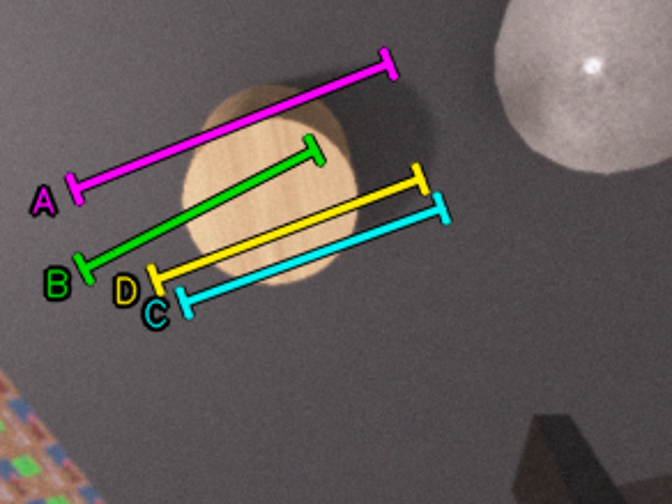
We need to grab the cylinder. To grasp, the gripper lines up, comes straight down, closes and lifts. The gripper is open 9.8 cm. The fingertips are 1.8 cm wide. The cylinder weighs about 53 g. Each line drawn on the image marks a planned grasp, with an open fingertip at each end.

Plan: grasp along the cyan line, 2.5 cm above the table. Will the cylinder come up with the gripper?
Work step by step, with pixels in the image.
Open fingertips: (184, 302) and (441, 208)
Way in: clear.
The fingers overlap it by 1.2 cm from their tips.
They meet a corner or a slope.
That's too steep for friction to hold.
Answer: No.
